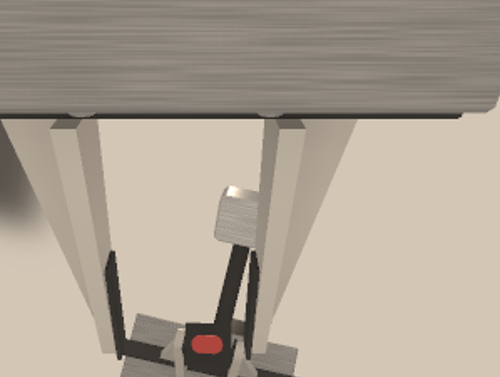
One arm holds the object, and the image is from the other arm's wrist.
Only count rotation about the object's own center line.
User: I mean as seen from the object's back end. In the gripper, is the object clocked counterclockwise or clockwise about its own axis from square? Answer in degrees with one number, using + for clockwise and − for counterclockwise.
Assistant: 10.9
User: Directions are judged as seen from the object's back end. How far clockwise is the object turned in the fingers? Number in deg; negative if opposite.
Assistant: 10.9
